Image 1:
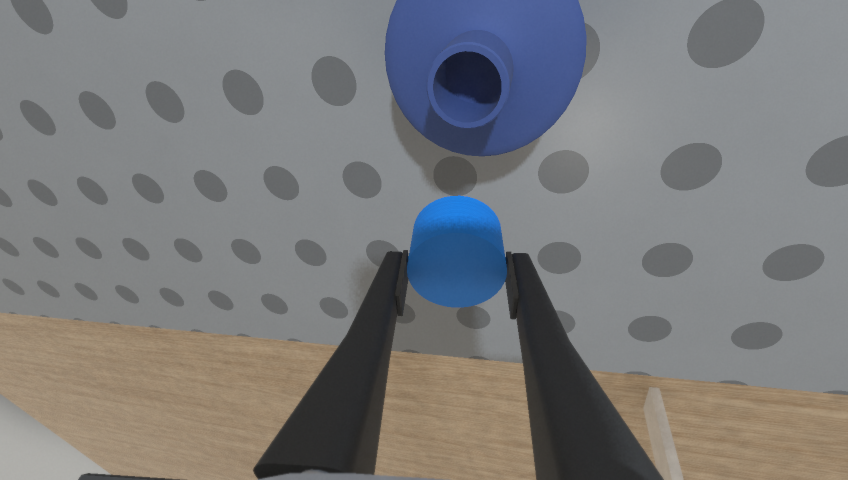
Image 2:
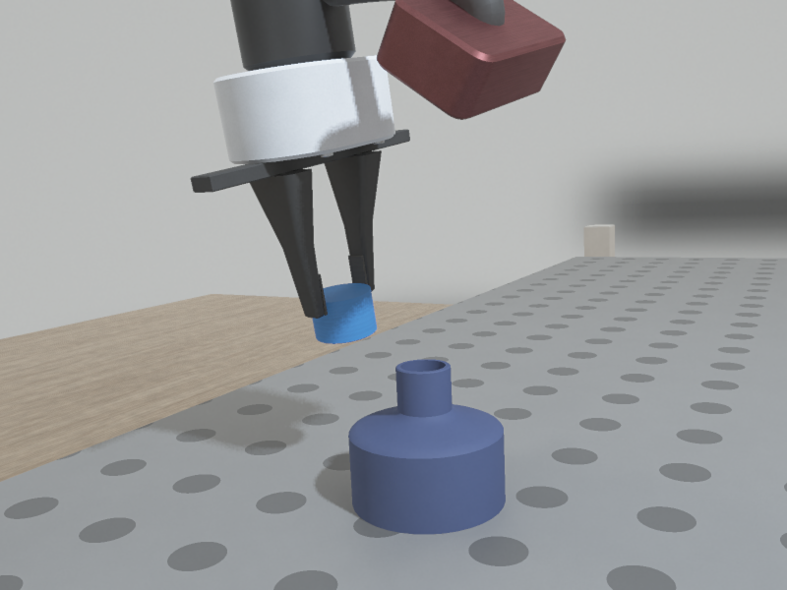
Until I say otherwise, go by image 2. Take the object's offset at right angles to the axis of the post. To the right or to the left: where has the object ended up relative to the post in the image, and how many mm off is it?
To the left, 33.0 mm
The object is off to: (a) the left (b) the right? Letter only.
a
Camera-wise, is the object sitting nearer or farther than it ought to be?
farther
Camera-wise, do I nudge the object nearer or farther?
nearer
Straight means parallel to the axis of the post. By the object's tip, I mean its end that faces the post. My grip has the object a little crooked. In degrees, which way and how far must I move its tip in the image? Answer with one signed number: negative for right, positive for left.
6°
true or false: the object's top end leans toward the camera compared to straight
true
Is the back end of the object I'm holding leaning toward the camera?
Yes.
